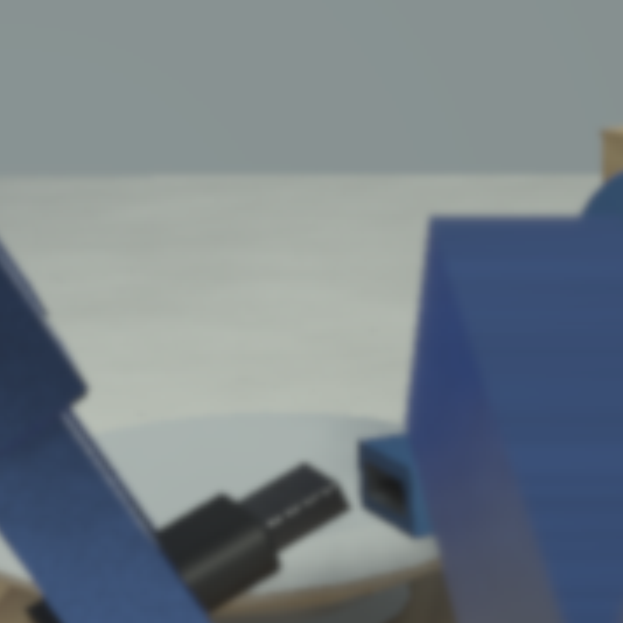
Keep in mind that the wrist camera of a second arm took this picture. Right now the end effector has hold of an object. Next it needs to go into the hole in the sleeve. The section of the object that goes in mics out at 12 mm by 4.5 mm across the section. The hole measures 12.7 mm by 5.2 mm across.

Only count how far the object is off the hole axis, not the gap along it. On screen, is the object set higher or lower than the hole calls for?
higher
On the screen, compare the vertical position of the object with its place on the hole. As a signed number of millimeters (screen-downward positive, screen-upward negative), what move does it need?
+1.8 mm
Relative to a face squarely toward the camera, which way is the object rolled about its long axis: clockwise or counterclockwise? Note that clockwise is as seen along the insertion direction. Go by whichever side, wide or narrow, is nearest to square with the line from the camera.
Clockwise
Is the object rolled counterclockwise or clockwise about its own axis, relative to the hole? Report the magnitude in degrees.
0.0°
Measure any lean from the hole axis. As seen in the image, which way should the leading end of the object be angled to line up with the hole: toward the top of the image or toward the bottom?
bottom
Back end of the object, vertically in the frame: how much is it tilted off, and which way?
20.6°, down
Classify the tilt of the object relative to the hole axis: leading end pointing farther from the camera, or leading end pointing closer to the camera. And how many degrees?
Closer, 7.9°
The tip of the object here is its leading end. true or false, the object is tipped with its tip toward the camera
true
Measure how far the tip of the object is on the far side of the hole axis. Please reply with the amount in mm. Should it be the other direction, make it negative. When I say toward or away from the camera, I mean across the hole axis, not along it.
1.6
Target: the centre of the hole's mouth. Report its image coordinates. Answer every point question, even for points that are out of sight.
(384, 488)
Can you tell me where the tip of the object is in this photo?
(328, 484)
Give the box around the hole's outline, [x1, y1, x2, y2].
[363, 458, 406, 519]
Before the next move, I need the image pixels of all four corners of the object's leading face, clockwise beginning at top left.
(304, 459), (339, 481), (353, 509), (318, 487)
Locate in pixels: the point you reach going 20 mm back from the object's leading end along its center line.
(201, 560)
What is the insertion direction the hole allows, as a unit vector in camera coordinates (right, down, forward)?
[0.96, -0.14, 0.24]
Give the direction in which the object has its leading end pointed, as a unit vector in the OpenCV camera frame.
[0.86, -0.49, 0.14]
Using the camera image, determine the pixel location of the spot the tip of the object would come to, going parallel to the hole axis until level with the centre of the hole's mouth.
(377, 475)
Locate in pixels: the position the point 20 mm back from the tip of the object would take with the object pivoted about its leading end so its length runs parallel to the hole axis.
(187, 508)
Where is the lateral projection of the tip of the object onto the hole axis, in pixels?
(335, 497)
